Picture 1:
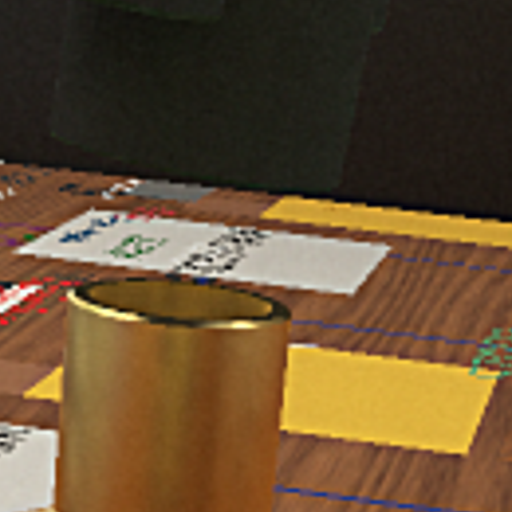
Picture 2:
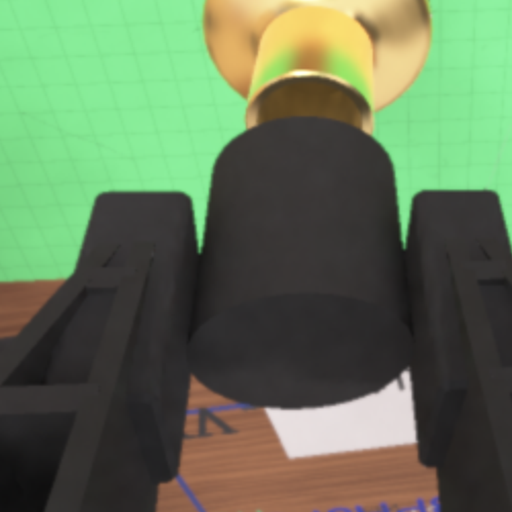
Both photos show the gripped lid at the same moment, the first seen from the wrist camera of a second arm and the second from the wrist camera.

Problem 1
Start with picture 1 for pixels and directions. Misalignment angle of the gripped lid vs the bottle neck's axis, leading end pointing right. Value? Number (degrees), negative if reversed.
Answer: -6
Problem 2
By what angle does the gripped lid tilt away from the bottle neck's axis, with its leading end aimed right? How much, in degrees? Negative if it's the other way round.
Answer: -6
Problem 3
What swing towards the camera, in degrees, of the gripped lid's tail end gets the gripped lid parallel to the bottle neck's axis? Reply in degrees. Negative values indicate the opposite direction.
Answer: 1
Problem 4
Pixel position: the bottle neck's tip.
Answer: (180, 299)
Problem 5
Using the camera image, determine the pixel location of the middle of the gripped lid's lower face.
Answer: (193, 159)
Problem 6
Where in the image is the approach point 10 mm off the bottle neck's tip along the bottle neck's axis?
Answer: (191, 166)
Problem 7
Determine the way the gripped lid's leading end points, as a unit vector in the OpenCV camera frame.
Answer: [-0.19, 0.94, 0.29]
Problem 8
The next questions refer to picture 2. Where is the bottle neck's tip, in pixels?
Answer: (309, 125)
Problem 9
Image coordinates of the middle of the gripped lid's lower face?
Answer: (304, 180)
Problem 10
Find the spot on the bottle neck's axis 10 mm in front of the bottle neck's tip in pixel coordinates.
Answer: (304, 177)
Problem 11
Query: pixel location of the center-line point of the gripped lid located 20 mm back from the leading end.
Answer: (302, 331)
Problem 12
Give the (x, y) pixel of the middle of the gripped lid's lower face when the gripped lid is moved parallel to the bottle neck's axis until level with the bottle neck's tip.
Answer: (310, 125)
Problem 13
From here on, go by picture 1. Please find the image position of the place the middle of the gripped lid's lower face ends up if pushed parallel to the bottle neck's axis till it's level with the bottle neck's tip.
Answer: (181, 299)
